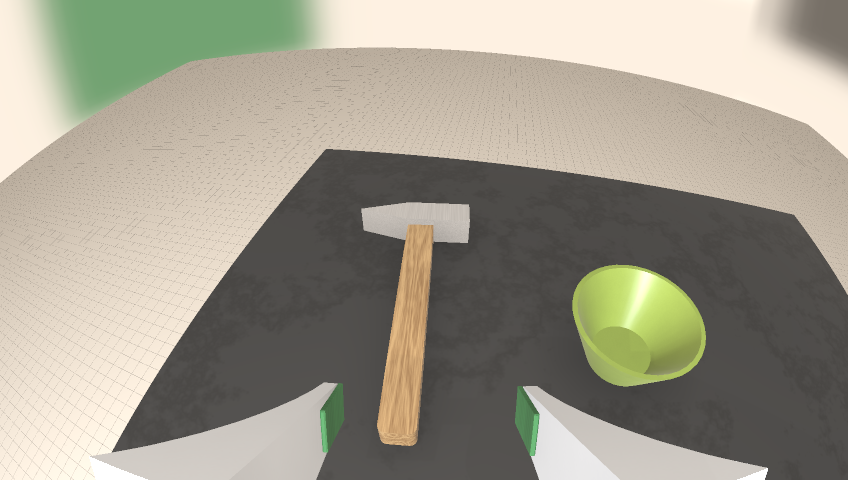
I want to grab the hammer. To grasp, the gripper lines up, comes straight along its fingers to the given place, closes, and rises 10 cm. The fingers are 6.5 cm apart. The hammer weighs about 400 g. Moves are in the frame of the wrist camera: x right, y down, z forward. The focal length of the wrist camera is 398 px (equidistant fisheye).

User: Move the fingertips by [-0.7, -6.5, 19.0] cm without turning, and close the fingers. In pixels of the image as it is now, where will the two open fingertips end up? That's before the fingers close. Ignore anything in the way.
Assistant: [379, 235] and [457, 236]

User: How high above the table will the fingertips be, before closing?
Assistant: 1.9 cm

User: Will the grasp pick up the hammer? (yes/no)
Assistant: yes
